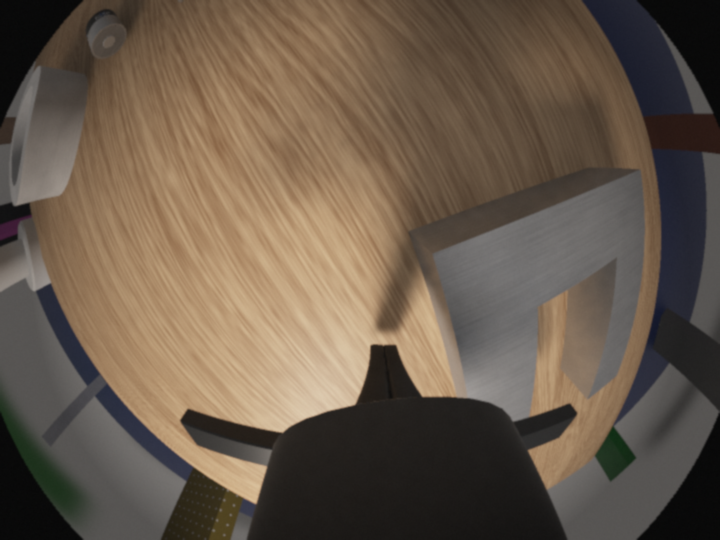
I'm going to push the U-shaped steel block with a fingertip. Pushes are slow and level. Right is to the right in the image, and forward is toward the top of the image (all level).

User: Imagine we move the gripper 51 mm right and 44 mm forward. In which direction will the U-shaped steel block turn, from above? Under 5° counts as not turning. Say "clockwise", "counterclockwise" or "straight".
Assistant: clockwise

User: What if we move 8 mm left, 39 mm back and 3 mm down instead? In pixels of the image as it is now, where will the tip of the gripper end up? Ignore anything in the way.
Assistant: (363, 401)
